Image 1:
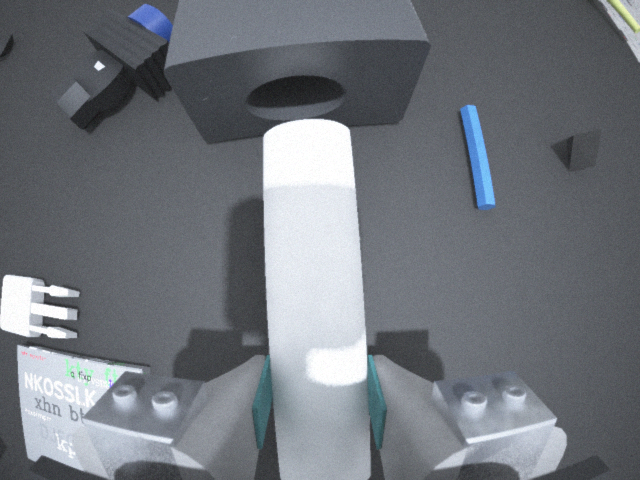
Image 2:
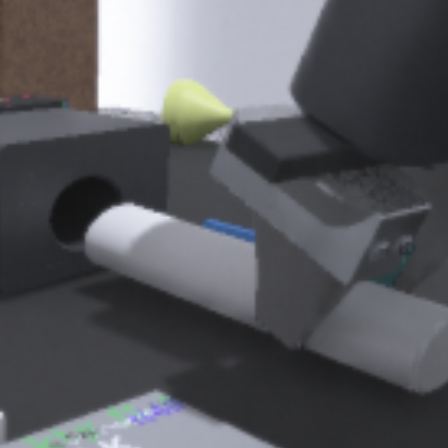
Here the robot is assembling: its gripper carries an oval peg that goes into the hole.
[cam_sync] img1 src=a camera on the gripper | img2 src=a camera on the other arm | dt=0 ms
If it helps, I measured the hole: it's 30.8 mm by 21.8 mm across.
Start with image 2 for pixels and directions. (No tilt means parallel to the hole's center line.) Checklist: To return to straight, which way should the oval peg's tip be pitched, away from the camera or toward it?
The tip should be pitched 2° toward the camera.
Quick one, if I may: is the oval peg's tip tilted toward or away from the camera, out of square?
Away
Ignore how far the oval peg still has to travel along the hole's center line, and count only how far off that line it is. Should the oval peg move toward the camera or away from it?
toward
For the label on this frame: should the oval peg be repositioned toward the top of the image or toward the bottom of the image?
Top
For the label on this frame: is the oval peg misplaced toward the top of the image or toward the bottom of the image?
Bottom
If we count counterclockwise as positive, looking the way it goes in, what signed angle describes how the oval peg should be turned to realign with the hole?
-4°
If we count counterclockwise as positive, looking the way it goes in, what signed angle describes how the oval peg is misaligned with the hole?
4°
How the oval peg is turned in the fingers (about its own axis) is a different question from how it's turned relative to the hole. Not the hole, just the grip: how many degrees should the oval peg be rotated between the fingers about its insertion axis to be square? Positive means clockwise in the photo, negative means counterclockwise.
4°
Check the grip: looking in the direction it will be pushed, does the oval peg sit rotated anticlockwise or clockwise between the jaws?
It sits rotated anticlockwise between the jaws.
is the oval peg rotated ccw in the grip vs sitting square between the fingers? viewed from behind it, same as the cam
yes
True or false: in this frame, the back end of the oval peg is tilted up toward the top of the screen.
False
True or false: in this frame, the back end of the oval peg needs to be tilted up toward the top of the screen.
True
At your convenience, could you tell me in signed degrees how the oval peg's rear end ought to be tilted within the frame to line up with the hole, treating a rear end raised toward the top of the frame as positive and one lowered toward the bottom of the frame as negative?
+4°
